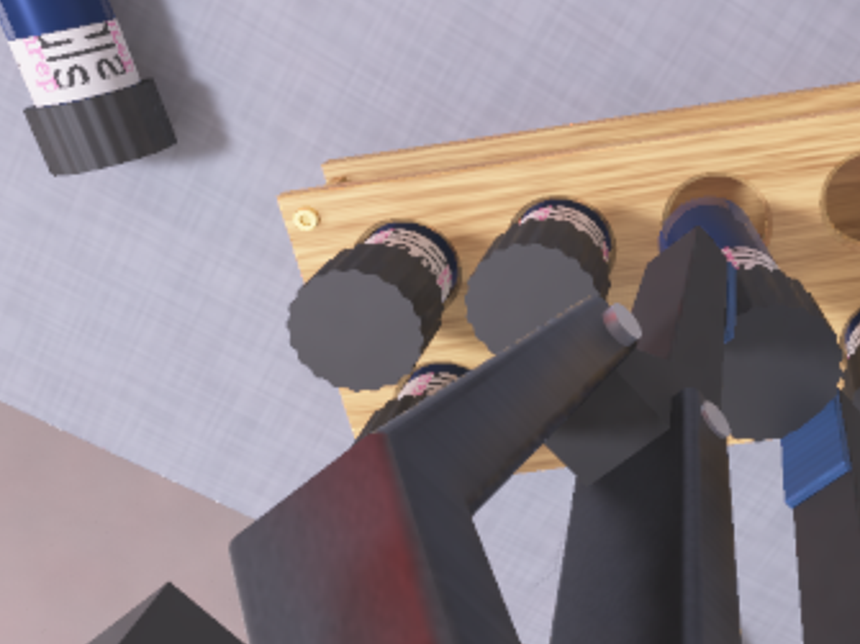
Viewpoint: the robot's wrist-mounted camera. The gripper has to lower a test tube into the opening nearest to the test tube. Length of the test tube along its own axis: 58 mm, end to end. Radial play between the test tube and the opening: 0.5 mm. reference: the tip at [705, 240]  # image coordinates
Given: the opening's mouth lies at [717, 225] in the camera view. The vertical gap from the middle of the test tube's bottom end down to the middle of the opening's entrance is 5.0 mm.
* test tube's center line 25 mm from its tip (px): [729, 290]
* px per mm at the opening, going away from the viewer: 4.3
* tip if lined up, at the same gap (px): [716, 232]
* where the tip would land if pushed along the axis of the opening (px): [706, 232]

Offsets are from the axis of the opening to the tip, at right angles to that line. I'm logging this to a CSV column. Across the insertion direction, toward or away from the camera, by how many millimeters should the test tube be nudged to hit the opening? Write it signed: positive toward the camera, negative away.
1.9

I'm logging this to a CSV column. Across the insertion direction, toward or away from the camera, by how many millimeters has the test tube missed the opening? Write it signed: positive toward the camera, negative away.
-1.9

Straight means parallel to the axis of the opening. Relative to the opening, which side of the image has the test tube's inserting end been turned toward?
Left

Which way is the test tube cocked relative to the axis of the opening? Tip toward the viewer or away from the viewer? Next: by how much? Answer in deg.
2° toward
